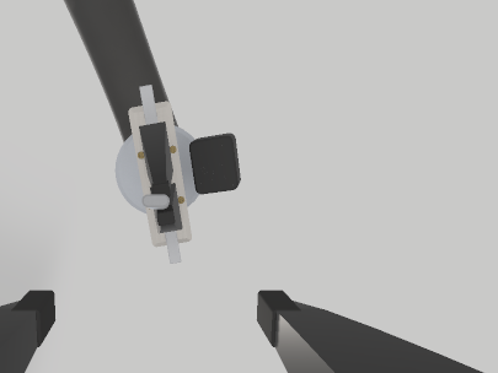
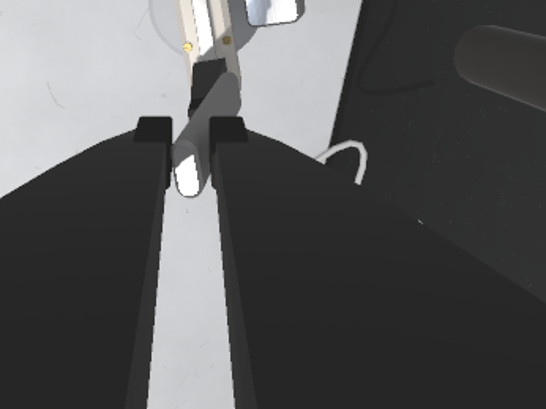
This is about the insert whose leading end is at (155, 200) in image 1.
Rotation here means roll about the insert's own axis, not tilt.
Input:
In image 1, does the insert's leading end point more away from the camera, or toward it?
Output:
Toward
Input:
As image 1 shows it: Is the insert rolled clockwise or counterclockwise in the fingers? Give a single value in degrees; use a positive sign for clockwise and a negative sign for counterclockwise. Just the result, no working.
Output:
+10
